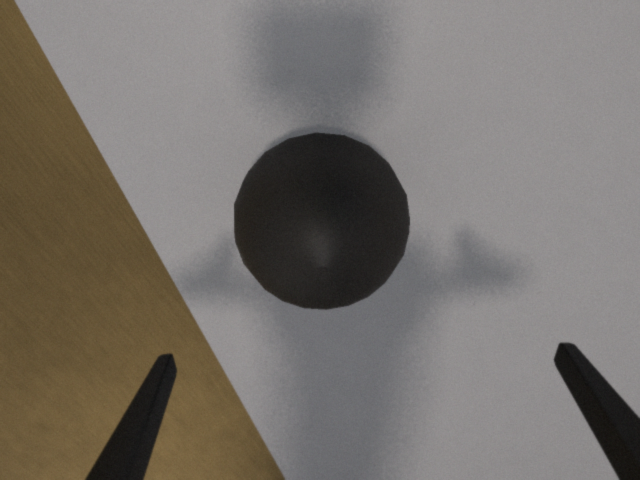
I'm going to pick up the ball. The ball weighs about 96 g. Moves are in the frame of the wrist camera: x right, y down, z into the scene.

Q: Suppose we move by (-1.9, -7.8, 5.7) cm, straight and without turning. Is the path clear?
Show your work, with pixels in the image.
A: Path of the gripper's tip: (364, 357) to (301, 120)
Height above the table: 10.2 cm to 1.2 cm
Nothing is in the way.
Answer: Yes.

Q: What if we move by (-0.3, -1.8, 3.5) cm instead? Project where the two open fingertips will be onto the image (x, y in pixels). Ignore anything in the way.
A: (196, 282) and (494, 273)

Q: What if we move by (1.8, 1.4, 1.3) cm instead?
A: (248, 398) and (594, 388)
